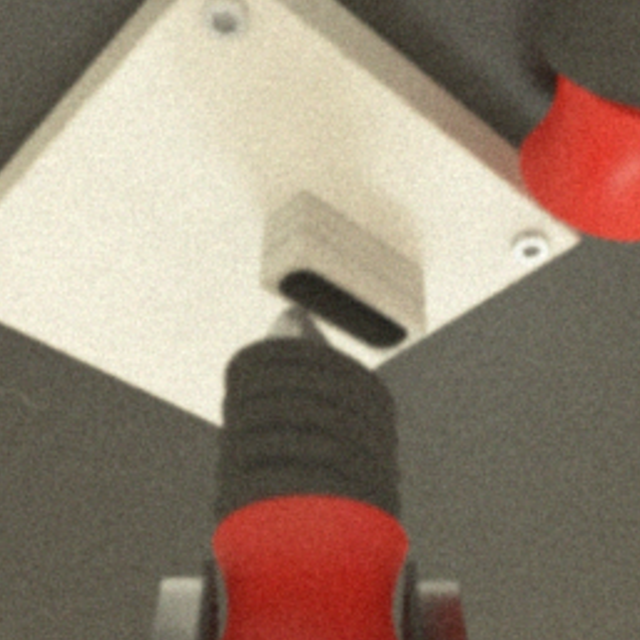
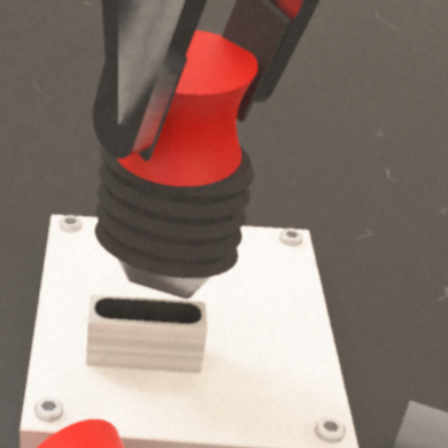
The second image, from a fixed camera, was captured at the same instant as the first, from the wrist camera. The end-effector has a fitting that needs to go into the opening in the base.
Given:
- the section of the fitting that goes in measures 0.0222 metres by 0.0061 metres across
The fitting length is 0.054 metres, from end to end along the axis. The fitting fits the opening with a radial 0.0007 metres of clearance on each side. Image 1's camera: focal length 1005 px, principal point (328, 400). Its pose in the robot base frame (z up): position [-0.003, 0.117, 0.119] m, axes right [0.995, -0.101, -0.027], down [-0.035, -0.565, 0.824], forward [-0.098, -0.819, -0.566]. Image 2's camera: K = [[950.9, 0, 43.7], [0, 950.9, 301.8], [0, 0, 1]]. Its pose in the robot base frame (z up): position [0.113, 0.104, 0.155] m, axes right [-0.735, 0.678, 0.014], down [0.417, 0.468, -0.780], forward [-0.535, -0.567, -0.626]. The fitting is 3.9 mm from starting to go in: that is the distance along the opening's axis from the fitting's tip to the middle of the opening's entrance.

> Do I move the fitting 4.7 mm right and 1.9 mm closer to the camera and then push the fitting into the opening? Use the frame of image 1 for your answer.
No. Tilt the fitting's rear end 2° farther from the camera, pivoting on its tip. Twist it 20° counterclockwise, as seen from its rear end. Then make that move, and slide it straight in.
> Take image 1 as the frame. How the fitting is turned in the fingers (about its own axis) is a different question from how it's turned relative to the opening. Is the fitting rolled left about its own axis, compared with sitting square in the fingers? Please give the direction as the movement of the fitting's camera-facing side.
Yes
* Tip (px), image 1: (312, 338)
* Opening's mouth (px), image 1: (344, 311)
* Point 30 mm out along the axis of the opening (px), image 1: (340, 486)
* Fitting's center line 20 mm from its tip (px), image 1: (311, 450)
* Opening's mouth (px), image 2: (147, 310)
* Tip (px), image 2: (160, 285)
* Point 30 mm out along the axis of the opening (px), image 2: (160, 194)
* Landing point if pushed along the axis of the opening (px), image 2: (158, 298)
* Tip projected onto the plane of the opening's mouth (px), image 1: (313, 318)
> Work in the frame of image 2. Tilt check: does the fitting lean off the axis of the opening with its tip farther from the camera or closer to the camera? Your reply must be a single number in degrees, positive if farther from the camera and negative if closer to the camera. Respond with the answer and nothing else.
3
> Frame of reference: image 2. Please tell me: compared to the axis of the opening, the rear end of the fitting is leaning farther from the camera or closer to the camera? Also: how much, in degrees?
3° closer
